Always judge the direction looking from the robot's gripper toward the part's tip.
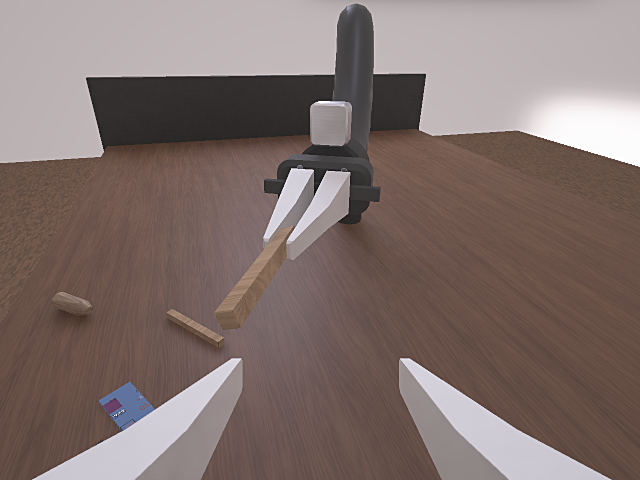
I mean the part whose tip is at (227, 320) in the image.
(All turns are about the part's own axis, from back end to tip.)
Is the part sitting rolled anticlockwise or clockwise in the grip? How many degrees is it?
17.6° clockwise
